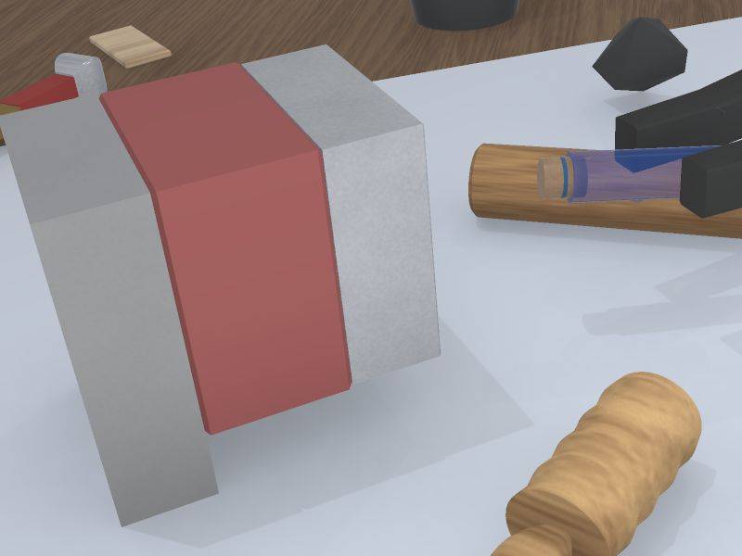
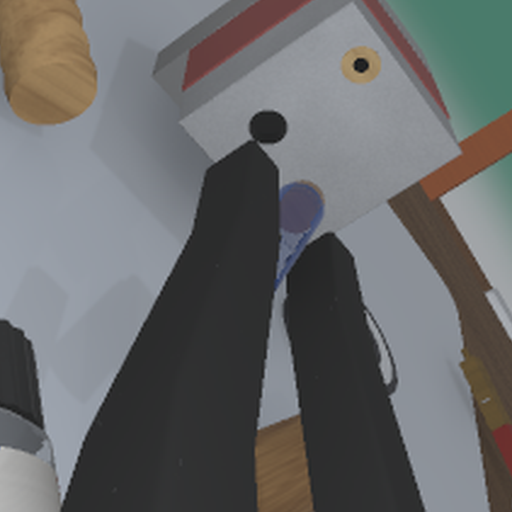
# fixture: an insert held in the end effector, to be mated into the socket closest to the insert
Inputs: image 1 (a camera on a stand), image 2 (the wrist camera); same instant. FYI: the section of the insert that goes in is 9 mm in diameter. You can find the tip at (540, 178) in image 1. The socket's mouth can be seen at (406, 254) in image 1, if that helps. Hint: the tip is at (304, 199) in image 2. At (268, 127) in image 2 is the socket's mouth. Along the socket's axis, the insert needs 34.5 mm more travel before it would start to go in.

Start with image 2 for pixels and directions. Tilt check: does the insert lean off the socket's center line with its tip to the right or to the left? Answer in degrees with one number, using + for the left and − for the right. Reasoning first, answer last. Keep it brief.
Tip at (304, 199)
20 mm back along its center line: (281, 229)
If it were straight, that would be at (308, 252)
The difference has a component of 25.8 px to the left
At about 5.19 px/mm, that's 25.8 / 5.19 = 5.0 mm
Its back end leans asin(5.0 / 20) = 14° that way, so its tip points to the right
So: -14
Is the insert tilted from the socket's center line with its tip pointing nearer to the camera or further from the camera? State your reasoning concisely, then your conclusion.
Tip at (304, 199)
20 mm back along its center line: (281, 229)
If it were straight, that would be at (308, 252)
The difference has a component of 20.7 px nearer to the camera
At about 4.34 px/mm, that's 20.7 / 4.34 = 4.8 mm
Its back end leans asin(4.8 / 20) = 14° that way, so its tip points further from the camera
So: further
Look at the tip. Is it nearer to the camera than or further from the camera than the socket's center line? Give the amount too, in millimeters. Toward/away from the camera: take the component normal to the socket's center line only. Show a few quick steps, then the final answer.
Image 2: tip at (304, 199), socket at (268, 127)
Image 1: tip at (540, 178), socket at (406, 254)
Let g be the gap along the axis, d the offset away from image 2's camera, and s the offset to the right in image 2
s ≈ 7.5 mm
In image 2 it looks 15.4 mm out along the axis: 0.44 g + 0.9 d - 0.03 s = 15.4
In image 1 it looks 32.5 mm out along the axis: 0.95 g - 0.32 d - 0.01 s = 32.5
Solving: g = 34.5 mm, d = 0.5 mm
So: further, 0.5 mm
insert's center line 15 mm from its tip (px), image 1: (609, 175)
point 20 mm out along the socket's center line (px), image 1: (492, 228)
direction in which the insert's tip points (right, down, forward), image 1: [-1.00, 0.04, -0.03]
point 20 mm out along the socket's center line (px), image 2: (268, 166)
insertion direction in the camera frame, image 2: [-0.01, -0.54, 0.84]
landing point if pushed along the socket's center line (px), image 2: (298, 128)
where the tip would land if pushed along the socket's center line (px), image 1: (395, 220)
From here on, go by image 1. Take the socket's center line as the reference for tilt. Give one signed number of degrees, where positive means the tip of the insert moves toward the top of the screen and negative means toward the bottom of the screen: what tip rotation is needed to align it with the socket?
-14
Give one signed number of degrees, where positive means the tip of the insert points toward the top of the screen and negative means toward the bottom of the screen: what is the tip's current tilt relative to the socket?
14
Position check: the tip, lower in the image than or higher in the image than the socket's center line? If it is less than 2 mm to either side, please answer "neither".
higher
